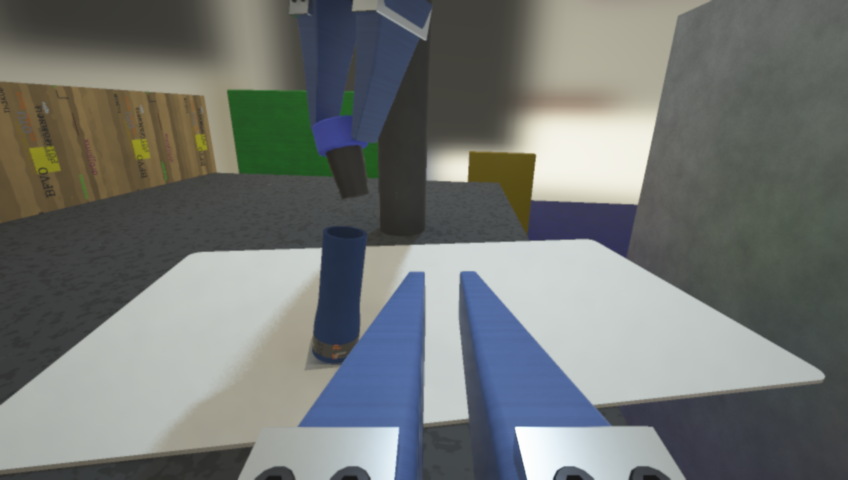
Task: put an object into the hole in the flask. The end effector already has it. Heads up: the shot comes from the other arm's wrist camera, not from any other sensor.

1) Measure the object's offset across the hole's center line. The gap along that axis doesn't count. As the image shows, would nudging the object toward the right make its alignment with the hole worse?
Yes

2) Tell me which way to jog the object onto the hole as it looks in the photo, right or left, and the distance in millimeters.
Left, 4.1 millimeters

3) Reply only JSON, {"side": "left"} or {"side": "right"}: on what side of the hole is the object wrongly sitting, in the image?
{"side": "right"}

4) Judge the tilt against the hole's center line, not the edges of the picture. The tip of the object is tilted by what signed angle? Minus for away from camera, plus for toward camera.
+16°

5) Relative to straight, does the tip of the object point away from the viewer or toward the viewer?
toward

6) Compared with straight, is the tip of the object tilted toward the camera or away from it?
The tip is tilted 16° toward the camera.

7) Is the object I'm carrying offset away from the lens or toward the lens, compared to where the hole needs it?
It's offset away from the lens.

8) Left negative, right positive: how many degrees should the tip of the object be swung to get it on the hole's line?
-19°

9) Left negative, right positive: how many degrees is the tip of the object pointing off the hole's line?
19°

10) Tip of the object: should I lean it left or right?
Left.
